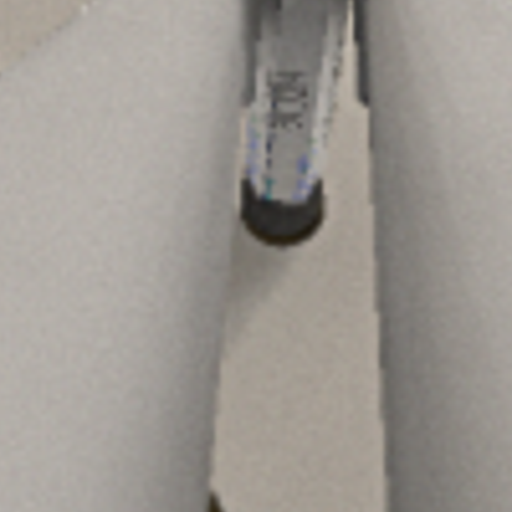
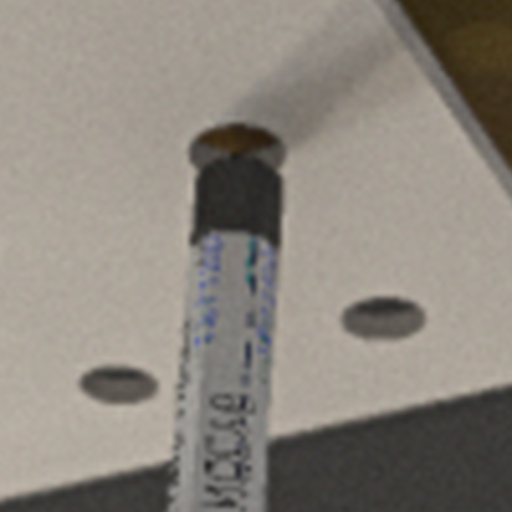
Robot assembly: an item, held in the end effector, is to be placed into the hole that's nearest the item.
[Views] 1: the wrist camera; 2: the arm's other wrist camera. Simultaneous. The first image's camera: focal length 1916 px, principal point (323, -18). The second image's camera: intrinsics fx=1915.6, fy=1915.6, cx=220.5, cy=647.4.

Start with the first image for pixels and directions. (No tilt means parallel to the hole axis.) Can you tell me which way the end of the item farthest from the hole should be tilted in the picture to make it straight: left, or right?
Left
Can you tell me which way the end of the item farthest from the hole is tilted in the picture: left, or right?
Right
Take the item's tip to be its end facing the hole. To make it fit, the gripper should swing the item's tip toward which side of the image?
Right
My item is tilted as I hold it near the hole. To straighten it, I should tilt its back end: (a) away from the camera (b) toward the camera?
b
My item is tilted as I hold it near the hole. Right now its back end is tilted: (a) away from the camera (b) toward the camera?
a
